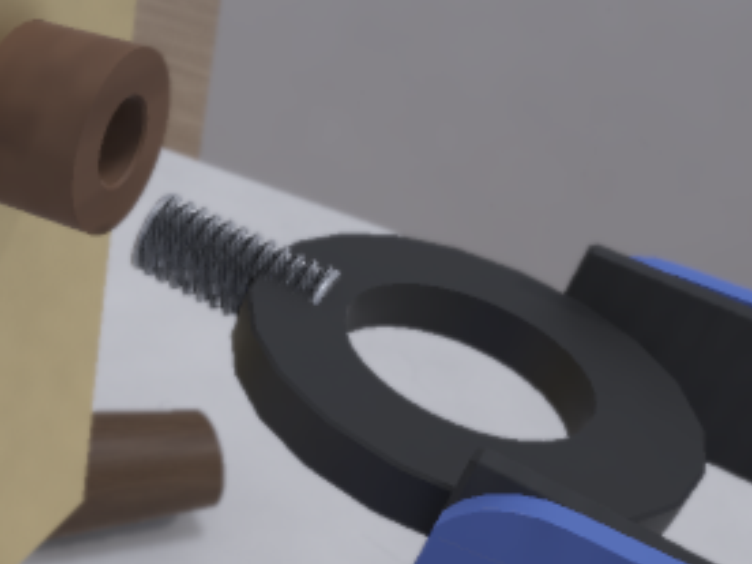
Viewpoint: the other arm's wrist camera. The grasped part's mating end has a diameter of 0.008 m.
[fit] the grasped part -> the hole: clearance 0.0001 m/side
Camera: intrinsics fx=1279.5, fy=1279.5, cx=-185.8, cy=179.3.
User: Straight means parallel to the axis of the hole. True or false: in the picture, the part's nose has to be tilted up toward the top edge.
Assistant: False
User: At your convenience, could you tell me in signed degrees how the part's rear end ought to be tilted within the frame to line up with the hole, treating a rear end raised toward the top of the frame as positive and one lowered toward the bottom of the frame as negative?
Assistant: +8°
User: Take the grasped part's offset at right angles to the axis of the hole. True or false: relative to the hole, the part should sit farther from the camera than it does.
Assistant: False
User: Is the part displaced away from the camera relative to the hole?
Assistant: Yes
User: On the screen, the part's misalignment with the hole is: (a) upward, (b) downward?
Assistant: (b) downward
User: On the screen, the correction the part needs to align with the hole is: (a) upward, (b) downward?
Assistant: (a) upward
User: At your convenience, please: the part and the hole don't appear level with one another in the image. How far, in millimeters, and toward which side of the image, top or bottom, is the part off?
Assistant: Toward the bottom, 6.8 mm
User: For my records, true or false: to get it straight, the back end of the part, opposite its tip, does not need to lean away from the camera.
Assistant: True
